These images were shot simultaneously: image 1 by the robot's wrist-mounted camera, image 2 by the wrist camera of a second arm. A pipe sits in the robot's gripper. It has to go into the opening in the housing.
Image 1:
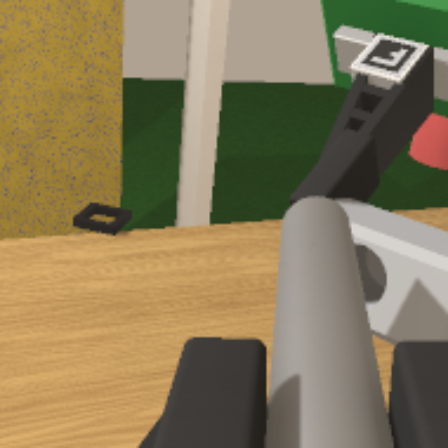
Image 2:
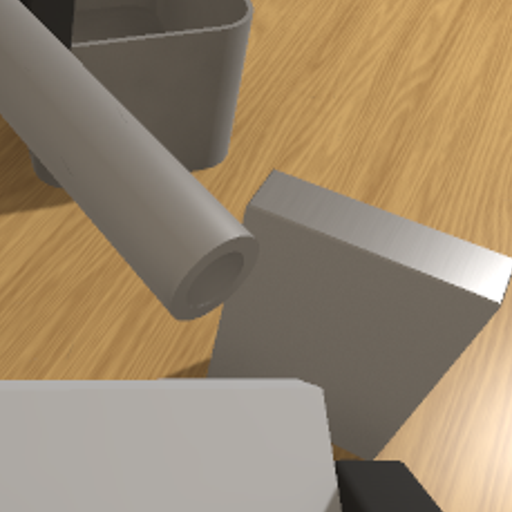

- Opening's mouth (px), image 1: (355, 276)
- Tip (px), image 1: (315, 229)
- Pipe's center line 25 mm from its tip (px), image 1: (318, 279)
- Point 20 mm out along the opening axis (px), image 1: (313, 294)
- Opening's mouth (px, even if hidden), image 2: (164, 405)
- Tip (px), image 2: (215, 280)
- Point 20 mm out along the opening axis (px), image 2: (158, 285)
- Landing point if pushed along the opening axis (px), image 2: (223, 371)
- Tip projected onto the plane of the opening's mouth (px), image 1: (343, 222)
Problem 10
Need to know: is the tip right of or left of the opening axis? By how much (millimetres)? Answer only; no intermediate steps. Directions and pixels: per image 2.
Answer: Right, 8.2 mm
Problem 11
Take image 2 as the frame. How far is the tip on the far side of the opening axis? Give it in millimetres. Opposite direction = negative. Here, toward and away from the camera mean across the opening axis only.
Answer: -10.2
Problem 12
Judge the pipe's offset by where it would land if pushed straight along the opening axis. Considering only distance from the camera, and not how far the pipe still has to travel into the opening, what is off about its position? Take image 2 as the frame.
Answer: It is too close to the camera
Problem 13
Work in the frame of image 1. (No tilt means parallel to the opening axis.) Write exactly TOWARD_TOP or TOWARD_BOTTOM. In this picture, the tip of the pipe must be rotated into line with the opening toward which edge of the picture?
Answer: TOWARD_BOTTOM
